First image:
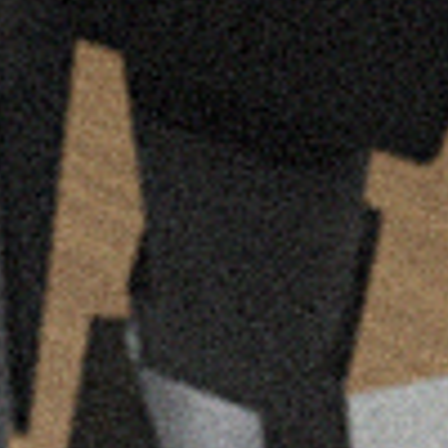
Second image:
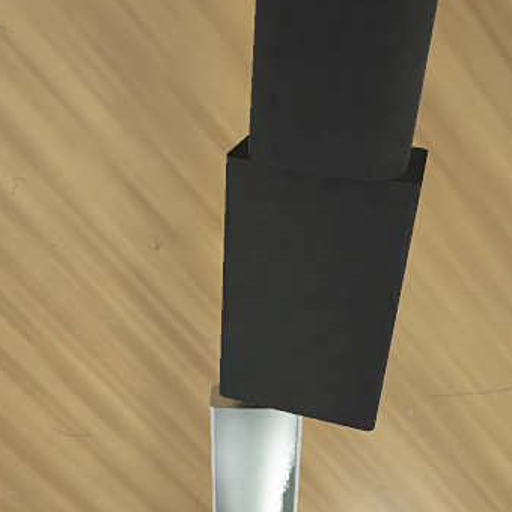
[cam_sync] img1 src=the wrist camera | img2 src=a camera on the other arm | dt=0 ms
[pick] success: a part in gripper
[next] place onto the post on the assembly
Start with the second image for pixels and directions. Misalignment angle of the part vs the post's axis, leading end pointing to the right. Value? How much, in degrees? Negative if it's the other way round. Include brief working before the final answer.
Leading end at (303, 386)
20 mm back along its center line: (332, 143)
If it were straight, that would be at (318, 139)
The difference has a component of 13.4 px to the right
At about 15.33 px/mm, that's 13.4 / 15.33 = 0.9 mm
Its tail end leans asin(0.9 / 20) = 3° that way, so its leading end points to the left
Final answer: -3
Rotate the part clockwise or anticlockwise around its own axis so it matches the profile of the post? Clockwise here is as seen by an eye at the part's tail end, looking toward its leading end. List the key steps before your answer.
Across its leading end, its midline runs from (232, 370) to (379, 403)
Matched to the post, that would run from (228, 382) to (378, 390)
So it's rolled about 16° clockwise
Final answer: Anticlockwise
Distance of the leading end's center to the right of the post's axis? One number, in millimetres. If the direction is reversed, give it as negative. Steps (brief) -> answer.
Leading end at (303, 386), post at (256, 396)
Gap along the axis ≈ 1.6 mm
Pushed straight on, it lands at (303, 402)
Its miss has a component of 46.5 px to the right
Scale that way ≈ 12.15 px/mm
Offset = 46.5 / 12.15 = 3.8 mm
Final answer: +3.8
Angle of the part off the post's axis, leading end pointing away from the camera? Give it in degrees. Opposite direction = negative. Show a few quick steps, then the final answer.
Leading end at (303, 386)
20 mm back along its center line: (332, 143)
If it were straight, that would be at (318, 139)
The difference has a component of 3.1 px nearer to the camera
At about 3.85 px/mm, that's 3.1 / 3.85 = 0.8 mm
Its tail end leans asin(0.8 / 20) = 2° that way, so its leading end points further from the camera
Final answer: +2
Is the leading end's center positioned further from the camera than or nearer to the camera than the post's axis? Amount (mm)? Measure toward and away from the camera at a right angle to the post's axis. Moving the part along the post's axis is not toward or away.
Nearer, 0.5 mm
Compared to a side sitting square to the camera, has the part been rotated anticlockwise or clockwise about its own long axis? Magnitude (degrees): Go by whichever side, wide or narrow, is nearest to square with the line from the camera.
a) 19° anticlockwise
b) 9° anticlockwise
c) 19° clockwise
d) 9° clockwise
d
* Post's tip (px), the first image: (192, 320)
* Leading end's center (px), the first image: (253, 328)
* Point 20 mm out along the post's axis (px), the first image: (171, 220)
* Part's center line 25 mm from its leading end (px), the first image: (257, 223)
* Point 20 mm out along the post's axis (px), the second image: (260, 159)
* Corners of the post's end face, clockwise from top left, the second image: (211, 384), (301, 385), (303, 409), (209, 408)
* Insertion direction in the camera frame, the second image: [-0.01, 0.89, 0.46]
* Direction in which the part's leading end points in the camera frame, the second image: [-0.05, 0.87, 0.49]
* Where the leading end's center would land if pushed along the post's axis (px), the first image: (254, 336)
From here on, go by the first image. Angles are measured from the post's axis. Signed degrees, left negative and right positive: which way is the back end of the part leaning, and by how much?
+2°
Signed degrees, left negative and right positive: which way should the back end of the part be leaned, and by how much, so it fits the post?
-2°
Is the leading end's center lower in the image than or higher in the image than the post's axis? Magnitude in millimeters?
Lower, 0.8 mm
